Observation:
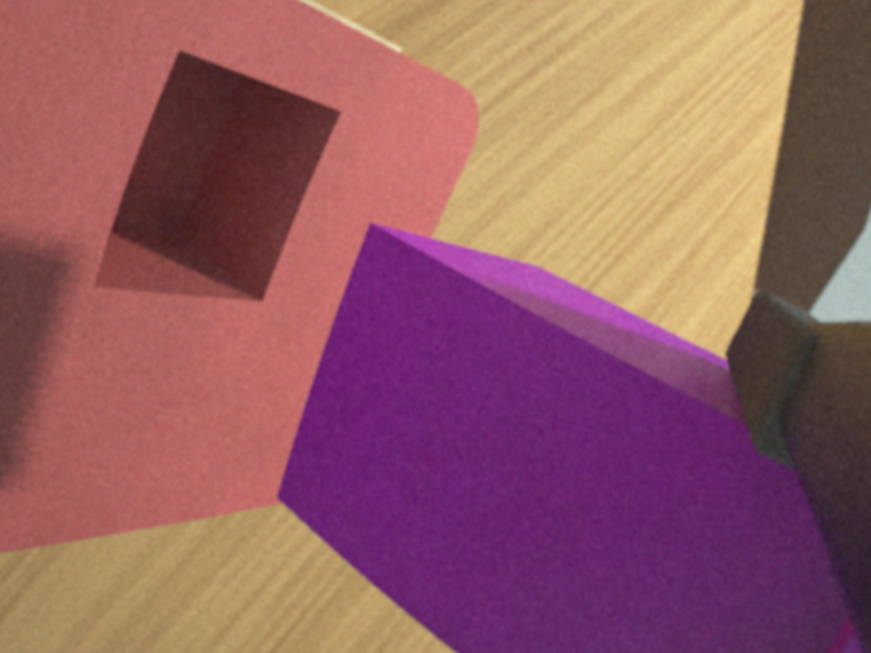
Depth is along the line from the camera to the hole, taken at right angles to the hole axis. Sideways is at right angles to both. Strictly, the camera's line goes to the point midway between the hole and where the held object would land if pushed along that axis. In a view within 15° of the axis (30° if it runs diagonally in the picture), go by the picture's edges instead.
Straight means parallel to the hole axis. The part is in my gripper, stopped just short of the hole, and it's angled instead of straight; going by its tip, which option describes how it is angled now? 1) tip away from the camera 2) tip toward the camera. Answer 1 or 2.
1

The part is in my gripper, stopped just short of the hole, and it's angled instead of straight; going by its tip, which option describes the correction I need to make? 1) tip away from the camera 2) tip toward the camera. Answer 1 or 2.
2

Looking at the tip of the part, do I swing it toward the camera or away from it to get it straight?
Toward

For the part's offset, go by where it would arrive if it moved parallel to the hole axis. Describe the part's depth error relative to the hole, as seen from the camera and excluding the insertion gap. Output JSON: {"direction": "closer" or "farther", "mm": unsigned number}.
{"direction": "farther", "mm": 3.8}

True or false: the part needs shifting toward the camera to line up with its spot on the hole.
True

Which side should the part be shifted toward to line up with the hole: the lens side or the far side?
the lens side

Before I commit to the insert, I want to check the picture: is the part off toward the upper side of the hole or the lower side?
It's off toward the lower side in the picture.
